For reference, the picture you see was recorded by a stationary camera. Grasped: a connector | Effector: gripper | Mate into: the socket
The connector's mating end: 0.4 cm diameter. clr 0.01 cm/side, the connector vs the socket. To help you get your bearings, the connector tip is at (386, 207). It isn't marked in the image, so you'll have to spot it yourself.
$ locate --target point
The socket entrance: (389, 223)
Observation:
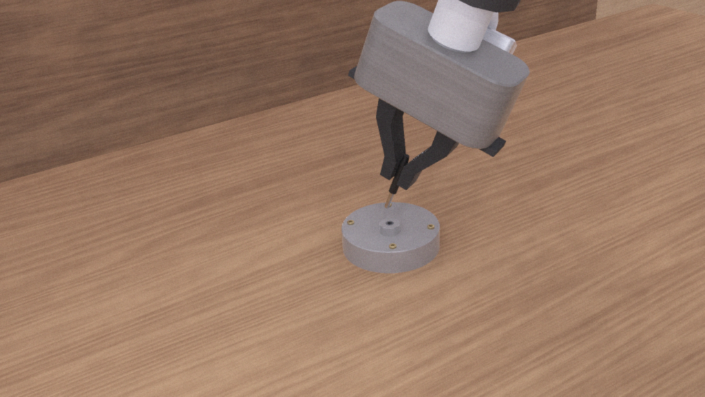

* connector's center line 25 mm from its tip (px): (395, 185)
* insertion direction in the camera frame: [0.05, 0.88, 0.48]
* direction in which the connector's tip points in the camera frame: [-0.27, 0.76, 0.60]
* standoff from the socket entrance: 18.6 mm
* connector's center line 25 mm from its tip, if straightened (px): (385, 181)
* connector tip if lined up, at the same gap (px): (389, 204)
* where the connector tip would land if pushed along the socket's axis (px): (387, 225)
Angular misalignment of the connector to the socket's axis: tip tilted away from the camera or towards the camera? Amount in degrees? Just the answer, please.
9 degrees away
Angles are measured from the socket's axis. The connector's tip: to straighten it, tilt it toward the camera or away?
Toward, by 9°.
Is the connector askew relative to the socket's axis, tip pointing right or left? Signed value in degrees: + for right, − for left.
-19
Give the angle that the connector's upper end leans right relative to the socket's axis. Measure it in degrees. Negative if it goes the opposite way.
19
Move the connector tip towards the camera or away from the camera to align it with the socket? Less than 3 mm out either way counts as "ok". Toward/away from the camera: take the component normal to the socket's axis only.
away
